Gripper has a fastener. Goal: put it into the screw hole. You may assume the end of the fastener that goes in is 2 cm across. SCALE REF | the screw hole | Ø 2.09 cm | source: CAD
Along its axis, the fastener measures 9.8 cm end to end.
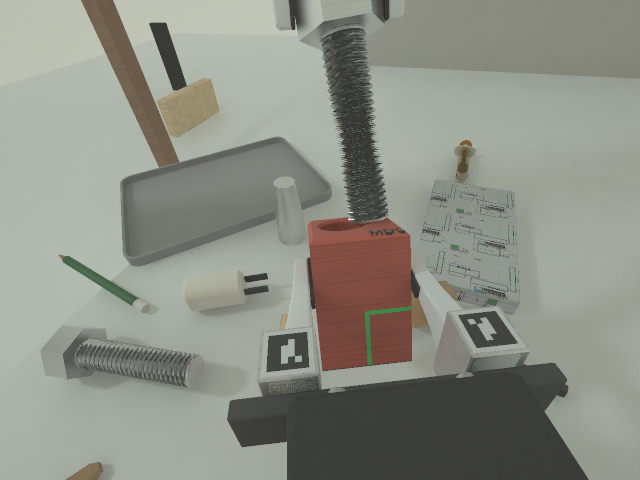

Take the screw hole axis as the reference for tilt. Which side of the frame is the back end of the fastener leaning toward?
Left
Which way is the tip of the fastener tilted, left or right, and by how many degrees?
Right, 5.1 degrees
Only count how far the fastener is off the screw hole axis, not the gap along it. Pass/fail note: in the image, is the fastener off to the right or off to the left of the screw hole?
Off to the right
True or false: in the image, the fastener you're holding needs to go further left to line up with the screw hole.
True
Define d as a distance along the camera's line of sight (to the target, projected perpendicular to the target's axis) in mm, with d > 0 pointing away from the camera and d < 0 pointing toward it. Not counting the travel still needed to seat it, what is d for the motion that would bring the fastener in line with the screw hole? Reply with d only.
-3.7
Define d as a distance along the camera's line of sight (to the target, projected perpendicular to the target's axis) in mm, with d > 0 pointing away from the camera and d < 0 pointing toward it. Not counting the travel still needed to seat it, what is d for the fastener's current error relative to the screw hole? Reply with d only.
3.7
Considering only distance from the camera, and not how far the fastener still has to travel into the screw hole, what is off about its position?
It is too far from the camera
